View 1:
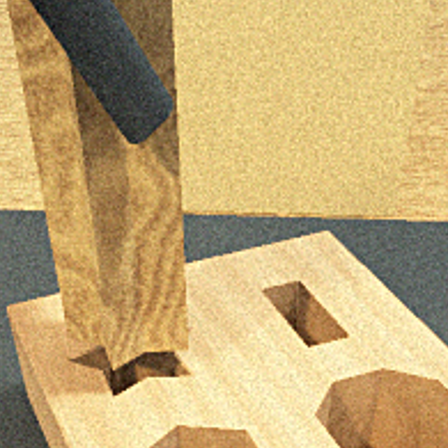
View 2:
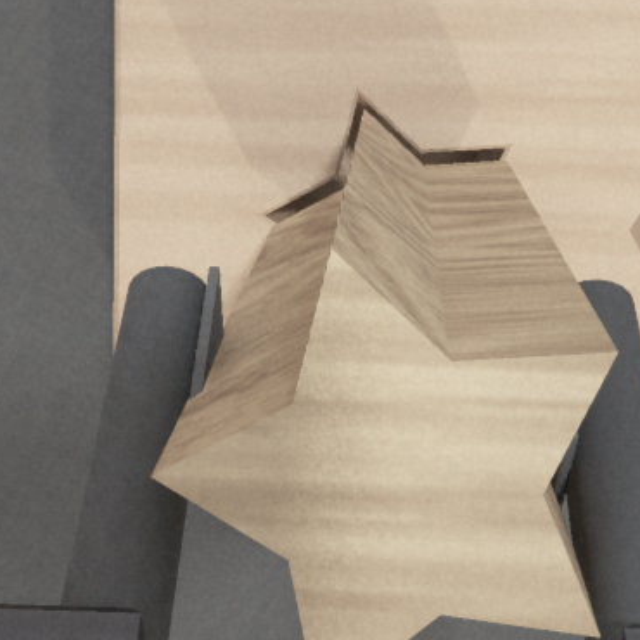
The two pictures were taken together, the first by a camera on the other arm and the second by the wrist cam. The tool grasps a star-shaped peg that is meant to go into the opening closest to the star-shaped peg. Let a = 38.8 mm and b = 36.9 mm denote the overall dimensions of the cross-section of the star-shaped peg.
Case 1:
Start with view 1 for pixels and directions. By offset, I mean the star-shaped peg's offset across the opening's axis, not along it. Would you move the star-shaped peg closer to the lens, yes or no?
No
